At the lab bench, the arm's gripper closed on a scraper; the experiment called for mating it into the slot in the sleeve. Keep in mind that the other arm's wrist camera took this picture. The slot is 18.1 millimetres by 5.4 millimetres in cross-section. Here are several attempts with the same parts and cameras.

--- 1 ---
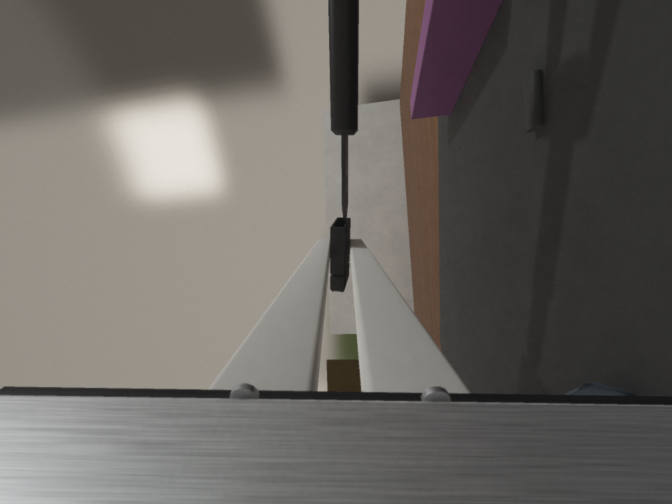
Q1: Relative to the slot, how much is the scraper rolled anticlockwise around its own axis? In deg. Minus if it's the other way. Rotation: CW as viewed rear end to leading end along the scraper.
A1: 3
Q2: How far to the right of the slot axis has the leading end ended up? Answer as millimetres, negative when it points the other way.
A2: 2.2
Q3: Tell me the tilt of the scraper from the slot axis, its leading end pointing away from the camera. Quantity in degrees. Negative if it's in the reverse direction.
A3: -1

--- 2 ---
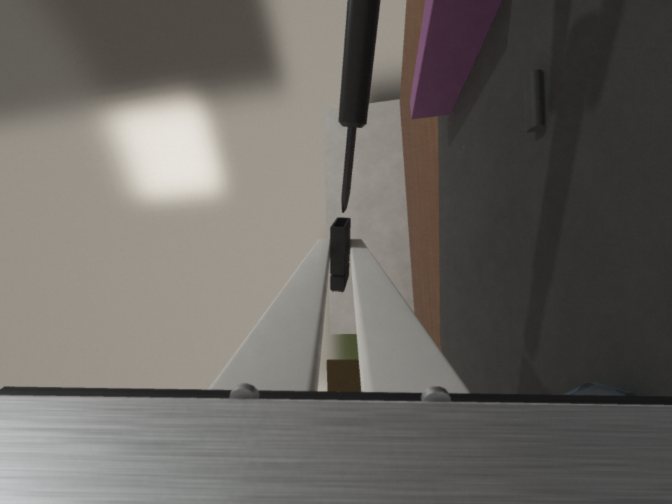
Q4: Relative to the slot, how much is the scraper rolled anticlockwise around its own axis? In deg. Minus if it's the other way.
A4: -2
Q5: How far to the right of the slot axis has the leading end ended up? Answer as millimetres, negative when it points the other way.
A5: 1.7
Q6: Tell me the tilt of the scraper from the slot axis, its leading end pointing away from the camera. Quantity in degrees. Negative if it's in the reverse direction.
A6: 3

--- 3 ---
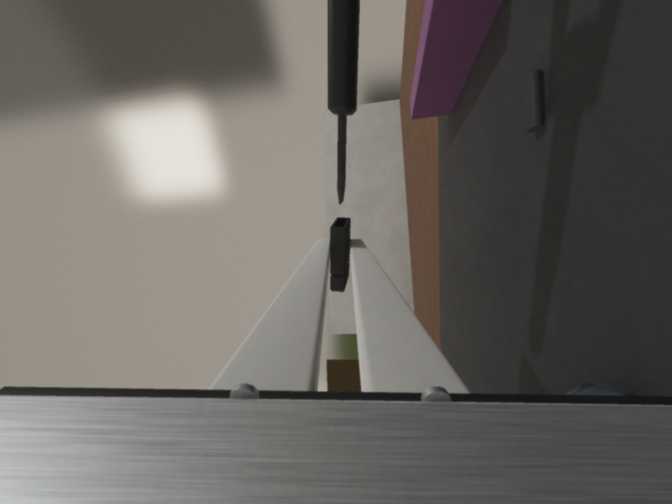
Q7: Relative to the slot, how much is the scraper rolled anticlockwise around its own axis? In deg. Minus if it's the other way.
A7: 0
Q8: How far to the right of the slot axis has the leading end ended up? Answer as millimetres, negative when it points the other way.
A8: 0.0
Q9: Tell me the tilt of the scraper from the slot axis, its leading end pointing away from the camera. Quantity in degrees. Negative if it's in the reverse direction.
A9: 0

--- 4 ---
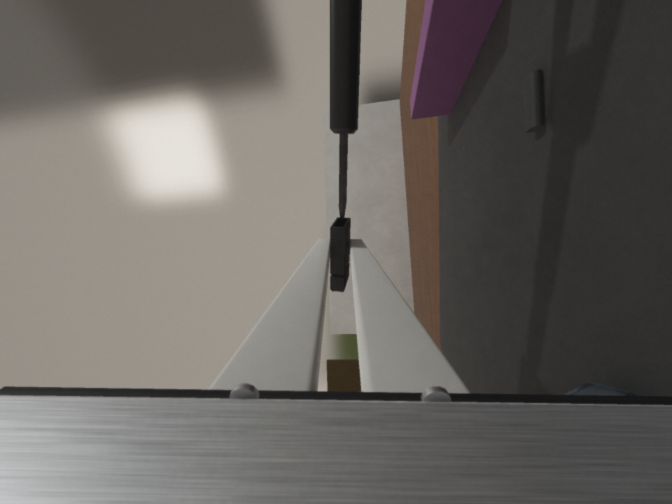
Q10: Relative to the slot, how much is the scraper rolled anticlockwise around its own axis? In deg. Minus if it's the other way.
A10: 0
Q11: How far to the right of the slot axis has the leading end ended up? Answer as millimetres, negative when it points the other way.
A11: 0.8
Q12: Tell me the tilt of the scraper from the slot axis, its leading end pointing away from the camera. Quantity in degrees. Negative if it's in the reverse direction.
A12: 0

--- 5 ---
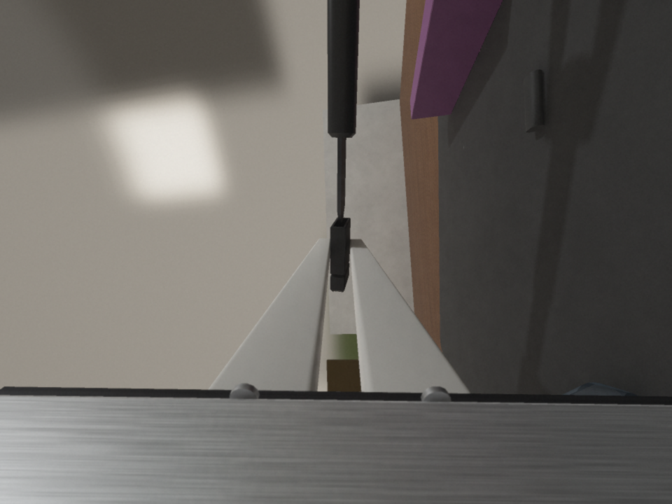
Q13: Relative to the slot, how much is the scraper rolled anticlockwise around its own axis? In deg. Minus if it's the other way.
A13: 0
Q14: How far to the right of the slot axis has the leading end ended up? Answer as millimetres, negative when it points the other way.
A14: 0.0
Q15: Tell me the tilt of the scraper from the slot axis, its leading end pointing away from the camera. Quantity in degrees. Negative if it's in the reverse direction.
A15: 0
